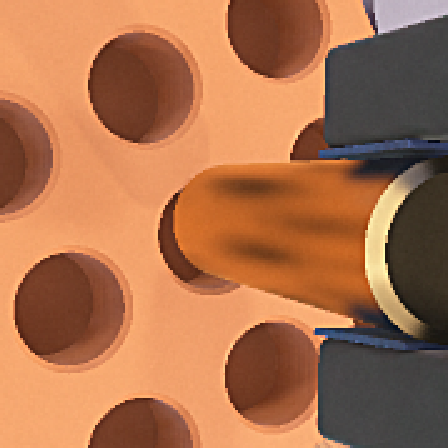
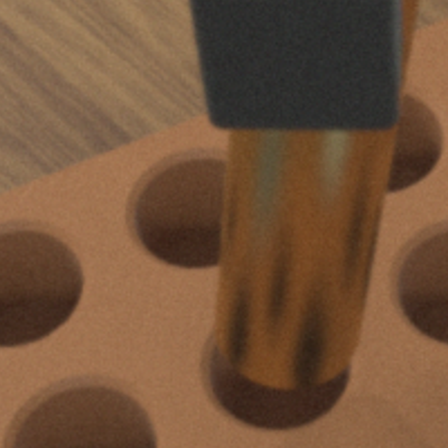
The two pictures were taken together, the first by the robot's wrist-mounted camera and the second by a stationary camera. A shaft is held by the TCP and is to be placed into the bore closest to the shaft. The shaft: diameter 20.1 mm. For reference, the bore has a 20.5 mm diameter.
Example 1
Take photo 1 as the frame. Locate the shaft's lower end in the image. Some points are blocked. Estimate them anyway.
(226, 220)
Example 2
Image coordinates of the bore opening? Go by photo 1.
(211, 234)
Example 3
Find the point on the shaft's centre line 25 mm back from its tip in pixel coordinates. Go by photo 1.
(266, 226)
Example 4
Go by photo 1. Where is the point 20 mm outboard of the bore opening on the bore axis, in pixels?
(255, 235)
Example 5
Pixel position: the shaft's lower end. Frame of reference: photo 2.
(286, 332)
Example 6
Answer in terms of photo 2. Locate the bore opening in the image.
(279, 362)
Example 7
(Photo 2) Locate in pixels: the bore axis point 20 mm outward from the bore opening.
(268, 285)
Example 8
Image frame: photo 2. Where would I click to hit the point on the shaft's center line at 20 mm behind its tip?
(297, 246)
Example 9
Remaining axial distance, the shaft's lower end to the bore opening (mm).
12.0 mm
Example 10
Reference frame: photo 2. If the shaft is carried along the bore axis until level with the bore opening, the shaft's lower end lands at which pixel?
(292, 377)
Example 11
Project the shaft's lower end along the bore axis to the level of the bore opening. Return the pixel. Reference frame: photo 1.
(201, 221)
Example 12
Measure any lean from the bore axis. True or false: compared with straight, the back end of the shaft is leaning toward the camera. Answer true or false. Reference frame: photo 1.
true
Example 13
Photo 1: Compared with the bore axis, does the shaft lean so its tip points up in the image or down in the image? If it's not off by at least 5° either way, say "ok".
ok
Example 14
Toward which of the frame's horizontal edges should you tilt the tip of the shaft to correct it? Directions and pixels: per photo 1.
Toward the bottom edge
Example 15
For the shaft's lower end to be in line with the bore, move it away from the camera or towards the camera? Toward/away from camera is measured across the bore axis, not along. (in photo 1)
Away
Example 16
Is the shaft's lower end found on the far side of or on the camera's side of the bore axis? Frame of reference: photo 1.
Camera's side
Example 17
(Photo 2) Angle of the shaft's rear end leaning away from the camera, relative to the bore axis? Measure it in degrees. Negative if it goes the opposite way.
1
